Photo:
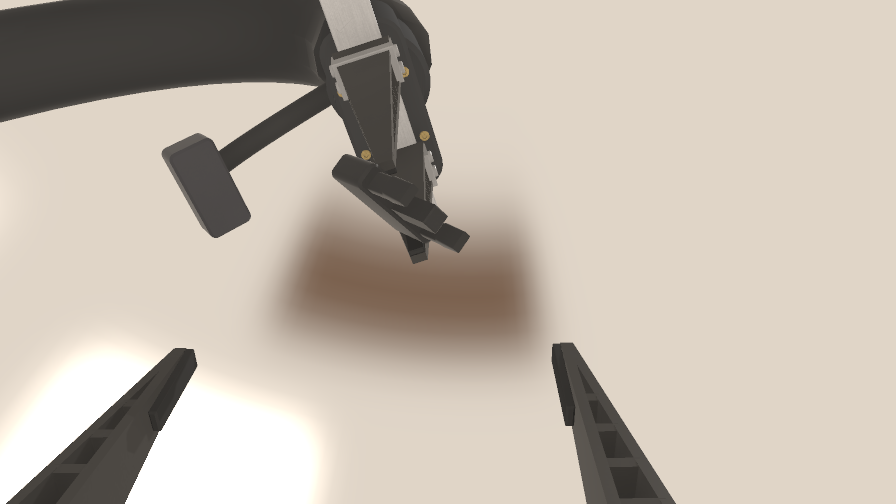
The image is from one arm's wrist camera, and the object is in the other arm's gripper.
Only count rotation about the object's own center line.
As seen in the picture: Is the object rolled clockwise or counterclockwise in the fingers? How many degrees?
27° counterclockwise
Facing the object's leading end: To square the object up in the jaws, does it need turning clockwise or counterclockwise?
Clockwise
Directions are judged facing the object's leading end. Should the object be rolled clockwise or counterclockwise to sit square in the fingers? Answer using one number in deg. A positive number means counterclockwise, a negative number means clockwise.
-27
